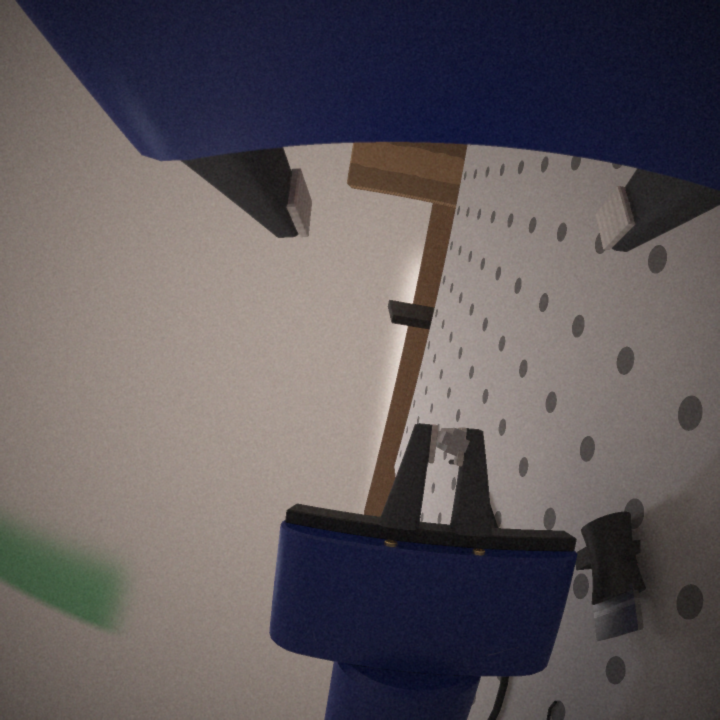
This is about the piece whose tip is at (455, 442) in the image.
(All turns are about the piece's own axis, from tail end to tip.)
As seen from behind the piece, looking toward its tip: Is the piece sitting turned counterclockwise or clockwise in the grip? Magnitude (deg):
counterclockwise, 16 degrees
